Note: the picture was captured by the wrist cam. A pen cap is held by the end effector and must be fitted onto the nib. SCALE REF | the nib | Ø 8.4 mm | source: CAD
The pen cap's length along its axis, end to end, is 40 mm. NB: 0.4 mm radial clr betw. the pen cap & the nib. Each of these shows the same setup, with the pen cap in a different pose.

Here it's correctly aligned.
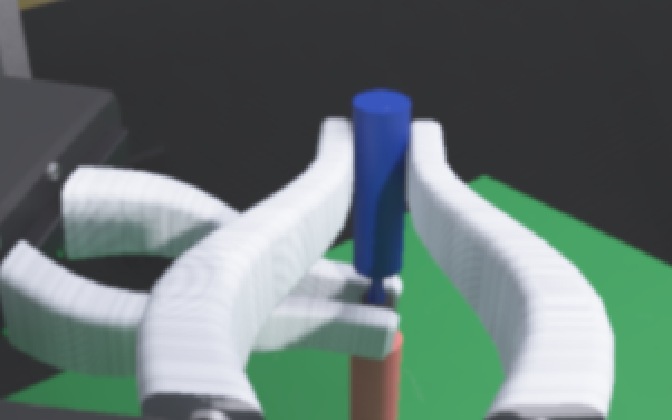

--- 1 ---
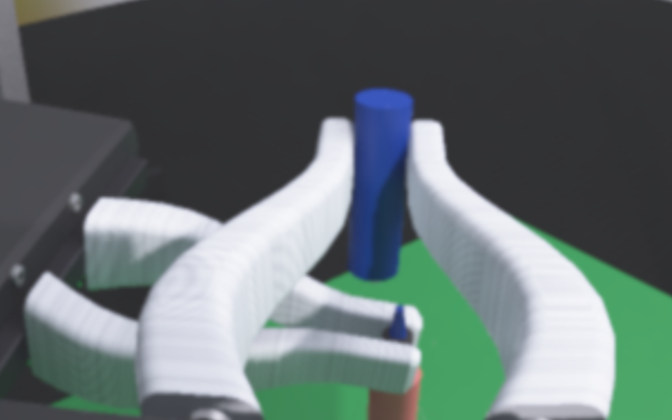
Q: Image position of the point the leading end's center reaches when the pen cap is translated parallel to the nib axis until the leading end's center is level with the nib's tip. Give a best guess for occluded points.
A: x=371, y=307

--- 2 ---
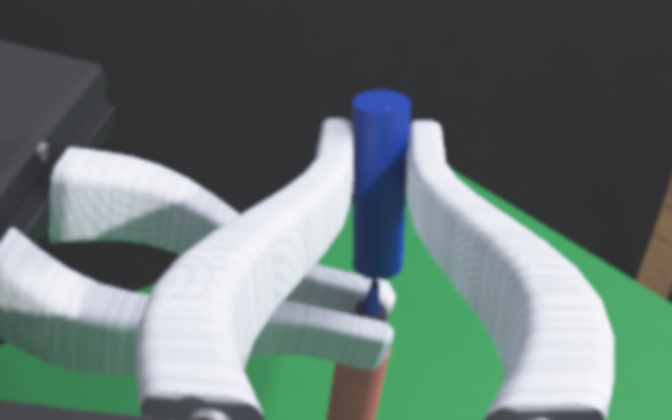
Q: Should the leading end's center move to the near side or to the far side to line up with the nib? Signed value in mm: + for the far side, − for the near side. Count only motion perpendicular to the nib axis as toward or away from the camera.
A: -2
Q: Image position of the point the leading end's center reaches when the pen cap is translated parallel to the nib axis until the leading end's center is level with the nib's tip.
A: x=375, y=278

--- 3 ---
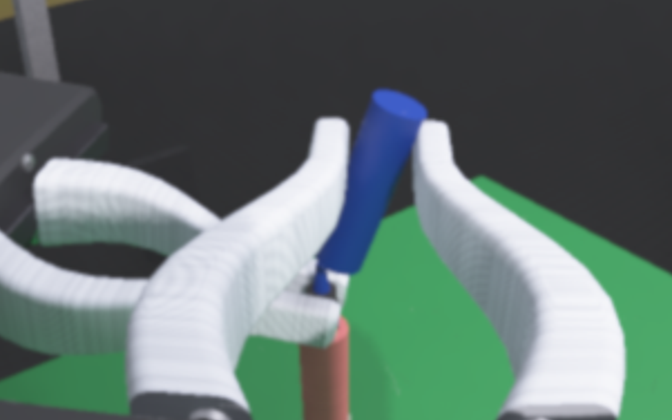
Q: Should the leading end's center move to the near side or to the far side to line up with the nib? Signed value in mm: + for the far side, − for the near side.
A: 7
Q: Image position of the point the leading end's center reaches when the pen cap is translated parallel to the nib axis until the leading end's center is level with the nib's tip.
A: x=337, y=279

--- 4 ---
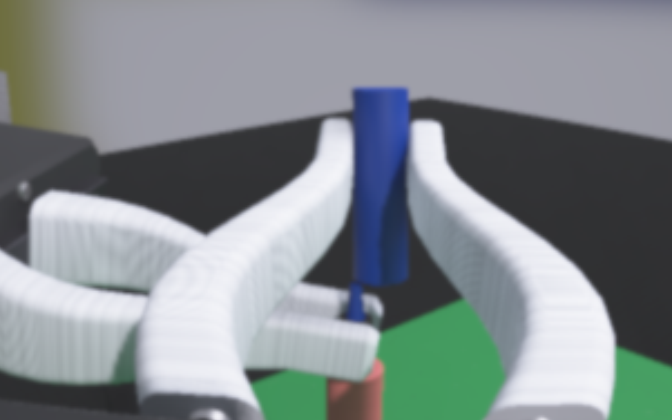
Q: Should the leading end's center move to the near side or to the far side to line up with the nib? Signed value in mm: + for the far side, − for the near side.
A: -3
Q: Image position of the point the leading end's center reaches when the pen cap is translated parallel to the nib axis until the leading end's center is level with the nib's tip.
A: x=380, y=280

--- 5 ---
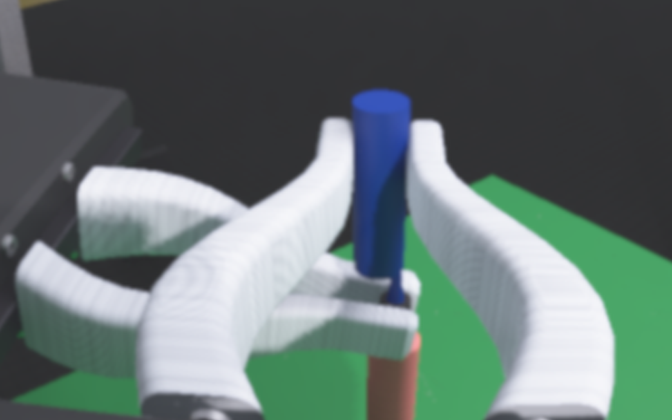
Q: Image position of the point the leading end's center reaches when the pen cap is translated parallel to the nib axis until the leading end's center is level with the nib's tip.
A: x=378, y=271
